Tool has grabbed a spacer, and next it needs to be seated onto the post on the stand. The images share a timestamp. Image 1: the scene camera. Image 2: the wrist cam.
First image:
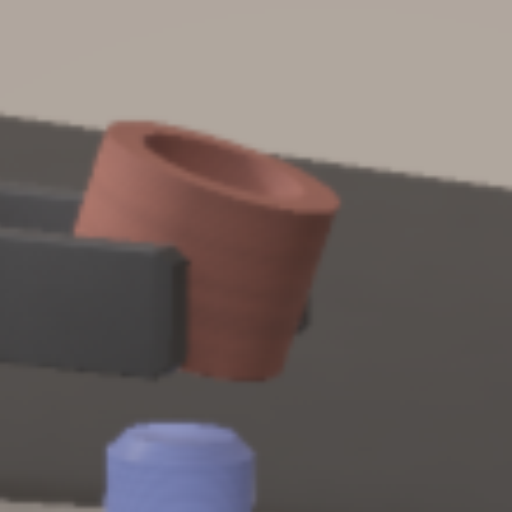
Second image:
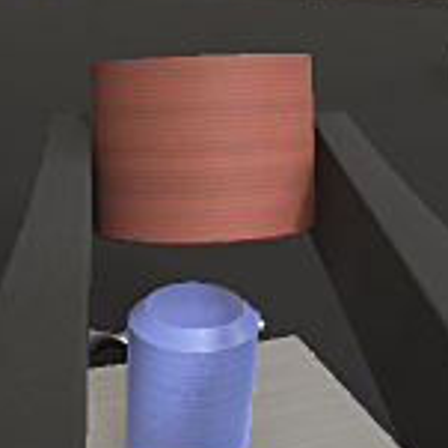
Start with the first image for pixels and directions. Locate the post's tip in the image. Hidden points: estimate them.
(180,433)
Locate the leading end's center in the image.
(168,334)
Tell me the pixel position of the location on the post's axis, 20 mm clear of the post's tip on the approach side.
(185,249)
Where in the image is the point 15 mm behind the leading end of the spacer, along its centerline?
(211,203)
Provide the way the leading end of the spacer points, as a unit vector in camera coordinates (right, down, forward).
[-0.32, 0.89, 0.32]
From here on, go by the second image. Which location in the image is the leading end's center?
(204,228)
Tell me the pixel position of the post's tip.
(194,305)
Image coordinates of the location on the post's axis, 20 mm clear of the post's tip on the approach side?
(201,149)
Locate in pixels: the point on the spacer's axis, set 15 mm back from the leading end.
(200,98)
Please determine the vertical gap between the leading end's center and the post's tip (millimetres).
11 mm
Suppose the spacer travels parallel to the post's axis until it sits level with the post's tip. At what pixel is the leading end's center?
(200,311)
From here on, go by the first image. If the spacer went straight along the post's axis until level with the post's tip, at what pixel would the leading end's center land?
(166,433)
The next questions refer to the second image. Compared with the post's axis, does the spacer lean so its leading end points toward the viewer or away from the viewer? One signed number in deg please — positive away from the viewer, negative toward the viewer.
-17
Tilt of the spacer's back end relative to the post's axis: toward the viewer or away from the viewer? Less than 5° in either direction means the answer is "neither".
Away
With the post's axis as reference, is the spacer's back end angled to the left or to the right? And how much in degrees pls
Left, 4°
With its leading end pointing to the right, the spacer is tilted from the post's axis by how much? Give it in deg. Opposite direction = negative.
4
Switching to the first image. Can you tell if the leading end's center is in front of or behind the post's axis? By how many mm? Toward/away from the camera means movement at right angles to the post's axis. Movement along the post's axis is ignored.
0 mm
